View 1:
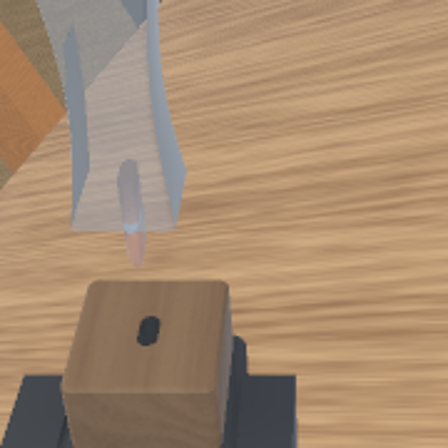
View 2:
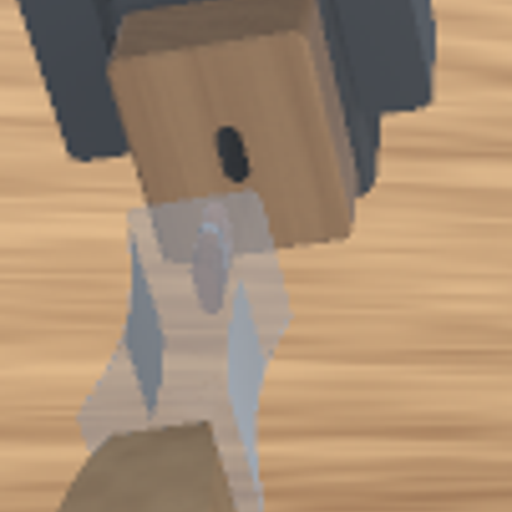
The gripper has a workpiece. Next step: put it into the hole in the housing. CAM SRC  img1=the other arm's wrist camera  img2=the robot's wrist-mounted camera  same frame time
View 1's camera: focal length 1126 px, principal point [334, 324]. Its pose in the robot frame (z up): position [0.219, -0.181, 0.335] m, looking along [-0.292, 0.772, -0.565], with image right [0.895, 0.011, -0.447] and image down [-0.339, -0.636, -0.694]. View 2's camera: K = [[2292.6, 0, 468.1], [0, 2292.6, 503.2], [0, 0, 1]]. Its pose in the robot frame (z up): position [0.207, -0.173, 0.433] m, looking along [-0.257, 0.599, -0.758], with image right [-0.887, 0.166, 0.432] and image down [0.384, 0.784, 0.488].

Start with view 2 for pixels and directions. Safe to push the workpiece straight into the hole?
Yes. It's lined up and straight, so push it straight in.
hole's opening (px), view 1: [148, 330]
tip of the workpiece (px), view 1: [139, 260]
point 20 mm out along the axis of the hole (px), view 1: [126, 167]
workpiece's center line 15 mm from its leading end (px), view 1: [121, 129]
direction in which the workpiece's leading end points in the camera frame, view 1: [0.00, 0.77, 0.64]
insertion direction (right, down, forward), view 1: [0.00, 0.77, 0.64]
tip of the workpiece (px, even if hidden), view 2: [221, 214]
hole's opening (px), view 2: [232, 154]
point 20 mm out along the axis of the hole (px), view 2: [206, 292]
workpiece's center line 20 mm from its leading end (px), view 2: [192, 363]
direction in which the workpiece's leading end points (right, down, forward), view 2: [0.01, -0.61, 0.79]
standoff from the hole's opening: 9.1 mm
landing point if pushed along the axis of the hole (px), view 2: [232, 154]
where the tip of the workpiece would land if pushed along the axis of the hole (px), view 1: [148, 330]
